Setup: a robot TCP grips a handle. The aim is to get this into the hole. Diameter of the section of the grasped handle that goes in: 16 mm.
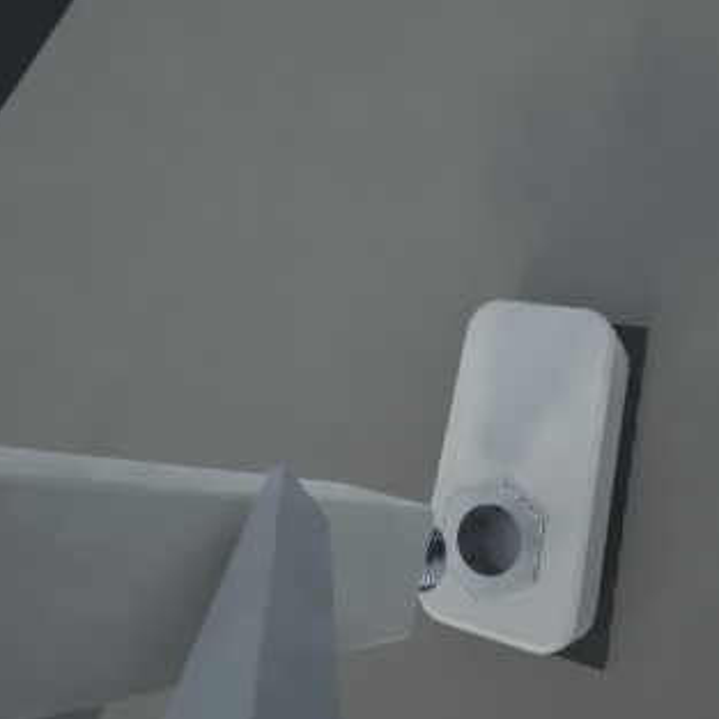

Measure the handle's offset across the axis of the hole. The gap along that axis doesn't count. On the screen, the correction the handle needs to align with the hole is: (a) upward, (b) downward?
(a) upward
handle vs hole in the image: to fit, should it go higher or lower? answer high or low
high
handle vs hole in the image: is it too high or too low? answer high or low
low
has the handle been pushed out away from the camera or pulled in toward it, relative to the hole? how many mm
pushed out away from the camera, 7.8 mm
